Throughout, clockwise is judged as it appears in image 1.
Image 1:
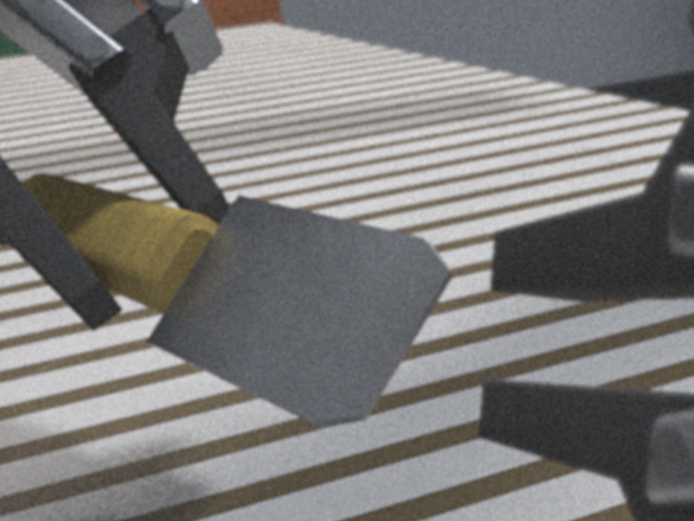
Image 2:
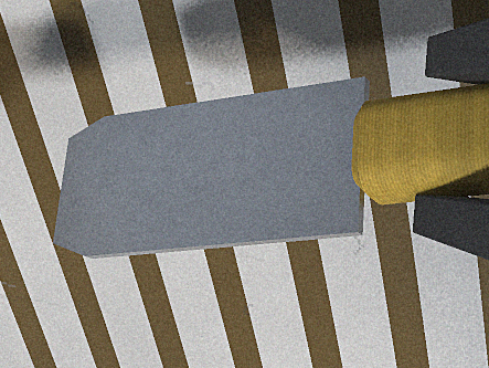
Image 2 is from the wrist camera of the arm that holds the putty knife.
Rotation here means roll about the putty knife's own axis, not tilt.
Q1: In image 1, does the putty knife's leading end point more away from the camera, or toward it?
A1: Toward
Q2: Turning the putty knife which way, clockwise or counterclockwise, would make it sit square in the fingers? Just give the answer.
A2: Clockwise
